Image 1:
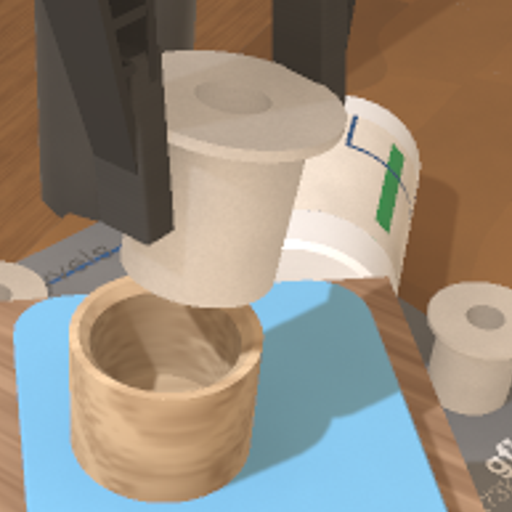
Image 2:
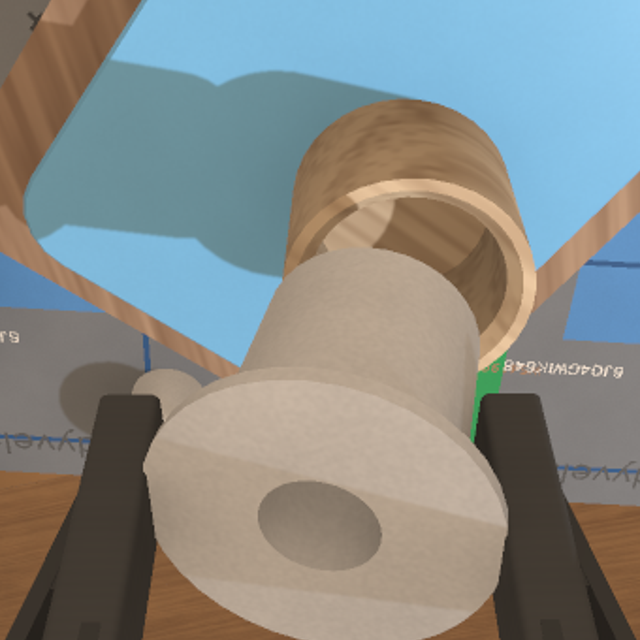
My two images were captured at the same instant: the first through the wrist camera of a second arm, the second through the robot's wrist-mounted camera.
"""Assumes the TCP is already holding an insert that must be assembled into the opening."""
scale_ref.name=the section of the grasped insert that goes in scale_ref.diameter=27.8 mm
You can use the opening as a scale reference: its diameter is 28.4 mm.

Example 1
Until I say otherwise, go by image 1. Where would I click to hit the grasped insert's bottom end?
(197, 264)
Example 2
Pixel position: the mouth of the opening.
(165, 332)
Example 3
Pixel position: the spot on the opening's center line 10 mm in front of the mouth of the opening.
(167, 290)
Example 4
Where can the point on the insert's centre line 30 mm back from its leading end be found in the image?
(230, 109)
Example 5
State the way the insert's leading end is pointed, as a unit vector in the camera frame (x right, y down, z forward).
[-0.11, 0.78, 0.61]
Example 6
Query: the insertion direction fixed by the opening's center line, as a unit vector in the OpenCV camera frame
[0.03, 0.71, 0.70]
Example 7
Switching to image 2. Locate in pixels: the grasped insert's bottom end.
(371, 341)
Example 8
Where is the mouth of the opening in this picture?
(408, 292)
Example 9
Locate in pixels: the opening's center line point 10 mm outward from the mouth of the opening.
(412, 334)
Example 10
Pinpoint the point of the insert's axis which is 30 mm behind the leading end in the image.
(323, 511)
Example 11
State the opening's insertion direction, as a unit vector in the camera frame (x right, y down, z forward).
[0.02, -0.56, 0.83]
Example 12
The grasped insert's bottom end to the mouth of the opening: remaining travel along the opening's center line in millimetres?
13.9 mm
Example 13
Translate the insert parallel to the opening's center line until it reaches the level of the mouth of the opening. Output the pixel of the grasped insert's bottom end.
(369, 282)
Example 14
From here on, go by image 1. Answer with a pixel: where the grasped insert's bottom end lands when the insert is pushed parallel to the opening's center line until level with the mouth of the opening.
(193, 323)
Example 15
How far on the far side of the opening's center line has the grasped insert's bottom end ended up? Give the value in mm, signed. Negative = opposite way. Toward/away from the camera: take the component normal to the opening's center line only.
3.0
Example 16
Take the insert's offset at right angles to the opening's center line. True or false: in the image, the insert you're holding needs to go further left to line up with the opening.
True
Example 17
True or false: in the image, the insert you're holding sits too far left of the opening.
False
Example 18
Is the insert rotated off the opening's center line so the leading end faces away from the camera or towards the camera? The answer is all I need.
towards
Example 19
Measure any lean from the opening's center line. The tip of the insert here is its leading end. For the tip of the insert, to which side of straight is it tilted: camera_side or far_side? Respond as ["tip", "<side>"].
["tip", "camera_side"]
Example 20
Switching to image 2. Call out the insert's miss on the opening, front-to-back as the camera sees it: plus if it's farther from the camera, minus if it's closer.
-2.1 mm
